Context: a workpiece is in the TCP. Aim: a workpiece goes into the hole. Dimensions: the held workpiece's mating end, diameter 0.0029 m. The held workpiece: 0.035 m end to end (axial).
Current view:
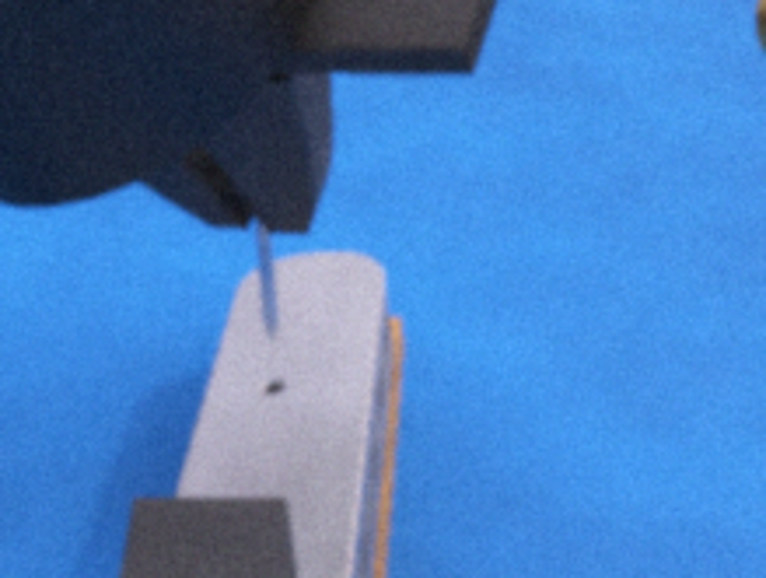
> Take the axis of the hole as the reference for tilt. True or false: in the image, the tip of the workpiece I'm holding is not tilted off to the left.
False

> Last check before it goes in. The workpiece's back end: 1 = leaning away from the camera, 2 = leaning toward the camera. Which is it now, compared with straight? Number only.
1

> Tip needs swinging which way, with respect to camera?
Away from the camera.

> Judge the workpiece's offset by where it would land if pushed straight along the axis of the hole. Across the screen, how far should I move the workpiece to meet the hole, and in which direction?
2 mm to the left
